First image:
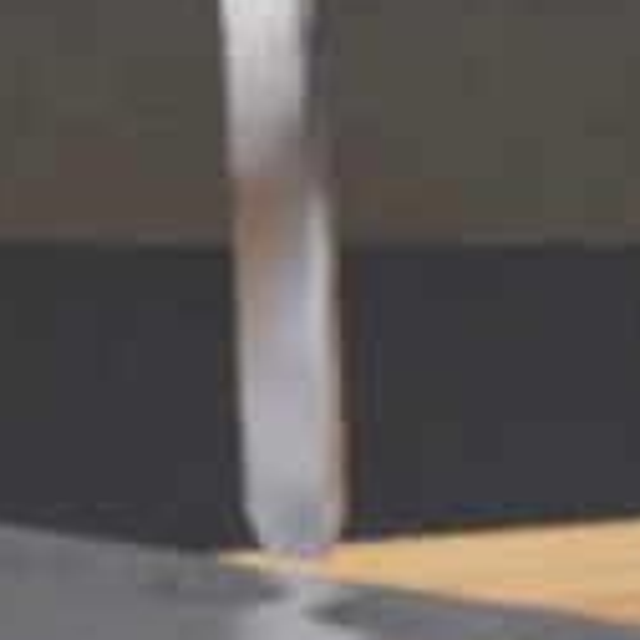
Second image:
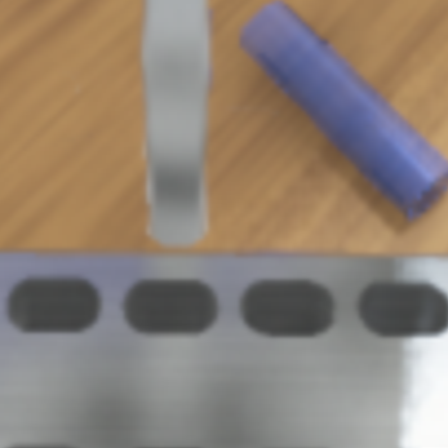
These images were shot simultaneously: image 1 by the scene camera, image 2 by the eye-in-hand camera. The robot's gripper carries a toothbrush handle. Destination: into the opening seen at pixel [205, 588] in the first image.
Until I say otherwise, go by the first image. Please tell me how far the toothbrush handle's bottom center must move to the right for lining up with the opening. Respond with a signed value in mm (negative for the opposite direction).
-7.6
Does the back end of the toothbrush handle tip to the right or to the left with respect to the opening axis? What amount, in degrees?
0°
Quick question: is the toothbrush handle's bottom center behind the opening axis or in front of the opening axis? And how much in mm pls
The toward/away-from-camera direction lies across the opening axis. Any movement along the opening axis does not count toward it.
7.7 mm behind
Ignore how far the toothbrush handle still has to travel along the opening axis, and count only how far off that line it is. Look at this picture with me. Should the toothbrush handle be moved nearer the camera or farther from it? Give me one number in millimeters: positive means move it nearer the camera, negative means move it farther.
+7.7 mm
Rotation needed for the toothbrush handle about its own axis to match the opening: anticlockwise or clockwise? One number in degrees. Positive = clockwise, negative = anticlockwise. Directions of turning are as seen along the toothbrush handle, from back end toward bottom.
0
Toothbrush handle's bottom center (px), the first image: (297, 559)
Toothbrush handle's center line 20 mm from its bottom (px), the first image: (287, 316)
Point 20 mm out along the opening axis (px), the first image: (194, 342)
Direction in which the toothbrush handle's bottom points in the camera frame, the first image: [0.04, 0.94, 0.33]
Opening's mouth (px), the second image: (170, 306)
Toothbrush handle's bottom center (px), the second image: (177, 241)
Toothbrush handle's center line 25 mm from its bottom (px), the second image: (176, 168)
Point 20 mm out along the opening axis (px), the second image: (170, 252)
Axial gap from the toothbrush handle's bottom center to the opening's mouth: 0.2 mm
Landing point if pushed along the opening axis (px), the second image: (177, 241)
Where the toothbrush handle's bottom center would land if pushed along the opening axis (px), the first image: (298, 561)
